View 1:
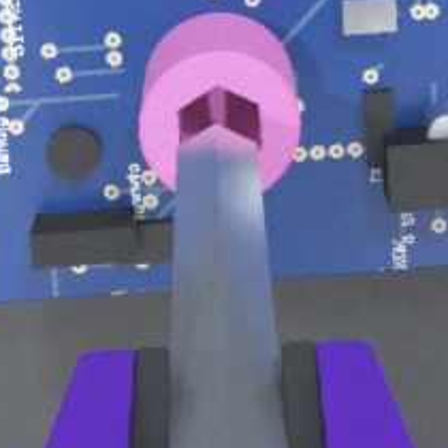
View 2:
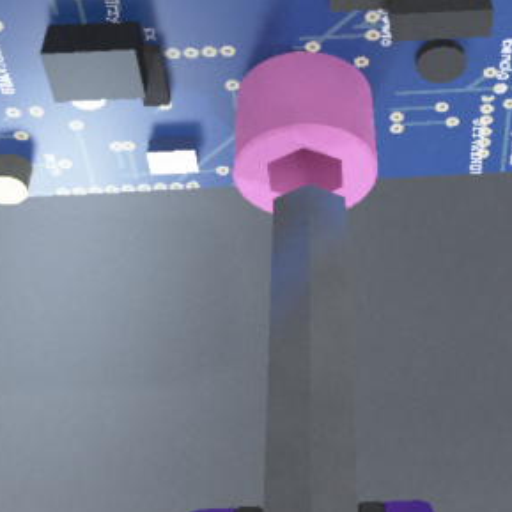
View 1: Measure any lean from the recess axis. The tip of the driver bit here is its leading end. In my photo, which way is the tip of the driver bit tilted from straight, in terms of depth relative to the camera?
Toward the camera
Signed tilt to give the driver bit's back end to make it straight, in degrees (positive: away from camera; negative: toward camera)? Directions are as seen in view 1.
-3°
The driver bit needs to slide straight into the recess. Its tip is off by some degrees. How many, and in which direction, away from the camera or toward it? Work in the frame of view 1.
3 degrees, toward the camera.
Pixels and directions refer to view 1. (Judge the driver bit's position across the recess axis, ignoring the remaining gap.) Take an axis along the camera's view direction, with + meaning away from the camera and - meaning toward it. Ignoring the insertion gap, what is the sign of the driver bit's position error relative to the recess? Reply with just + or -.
+
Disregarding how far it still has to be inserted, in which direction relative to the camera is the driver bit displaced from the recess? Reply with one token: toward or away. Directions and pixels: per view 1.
away
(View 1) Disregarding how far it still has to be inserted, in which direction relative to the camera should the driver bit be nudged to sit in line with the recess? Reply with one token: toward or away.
toward
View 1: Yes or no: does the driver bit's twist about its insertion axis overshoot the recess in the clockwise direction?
Yes
